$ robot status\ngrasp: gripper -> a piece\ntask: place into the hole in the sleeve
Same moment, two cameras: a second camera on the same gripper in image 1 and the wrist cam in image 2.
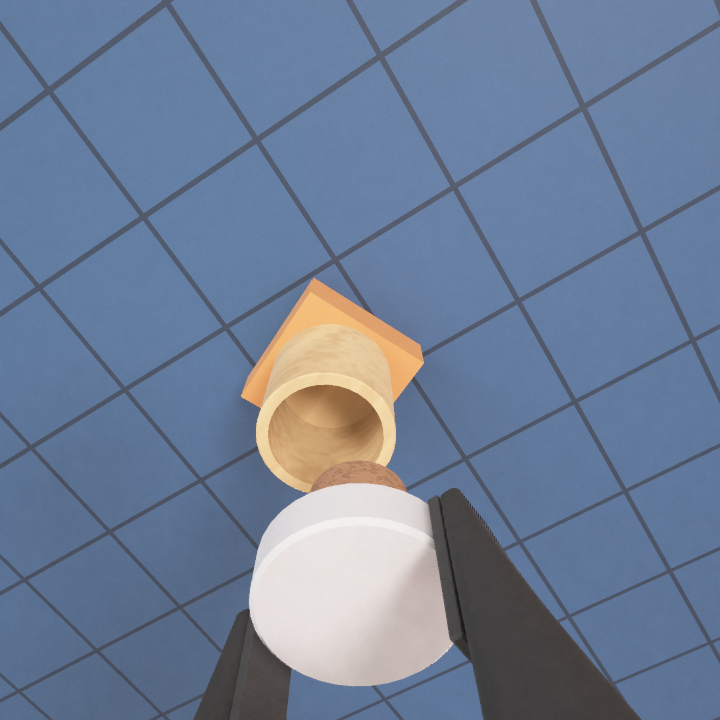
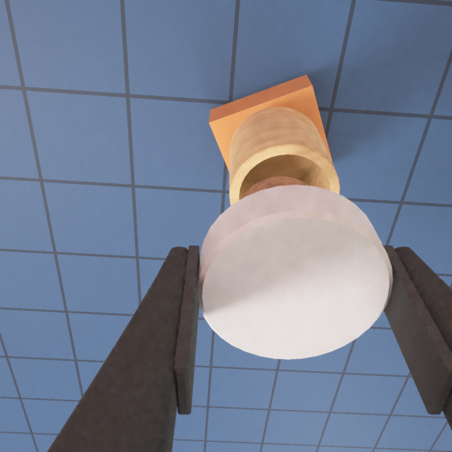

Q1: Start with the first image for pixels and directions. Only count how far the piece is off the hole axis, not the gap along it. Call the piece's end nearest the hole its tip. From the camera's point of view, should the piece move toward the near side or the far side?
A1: Toward the near side.
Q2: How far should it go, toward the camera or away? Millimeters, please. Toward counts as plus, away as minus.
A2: +3.2 mm
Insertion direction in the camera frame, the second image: [0.01, -0.56, 0.83]
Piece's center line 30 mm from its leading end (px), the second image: (293, 289)
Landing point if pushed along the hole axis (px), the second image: (271, 174)
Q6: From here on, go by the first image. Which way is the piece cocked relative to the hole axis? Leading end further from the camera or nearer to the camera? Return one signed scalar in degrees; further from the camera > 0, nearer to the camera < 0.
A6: -1
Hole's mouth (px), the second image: (284, 196)
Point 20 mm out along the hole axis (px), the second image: (291, 232)
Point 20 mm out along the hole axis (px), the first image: (321, 481)
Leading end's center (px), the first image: (358, 503)
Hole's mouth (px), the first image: (325, 437)
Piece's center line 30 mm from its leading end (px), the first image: (359, 602)
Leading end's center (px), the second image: (278, 214)
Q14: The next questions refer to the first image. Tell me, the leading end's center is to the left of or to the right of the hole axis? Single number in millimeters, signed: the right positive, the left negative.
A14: 8.4
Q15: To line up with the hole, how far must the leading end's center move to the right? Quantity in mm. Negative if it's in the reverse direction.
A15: -8.4
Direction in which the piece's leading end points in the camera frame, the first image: [-0.01, -0.41, 0.91]
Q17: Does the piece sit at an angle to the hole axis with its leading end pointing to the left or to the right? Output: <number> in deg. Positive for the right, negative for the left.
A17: -1
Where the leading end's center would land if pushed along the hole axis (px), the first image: (358, 450)
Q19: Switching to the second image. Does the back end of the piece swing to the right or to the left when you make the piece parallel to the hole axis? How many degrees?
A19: Left, 1°
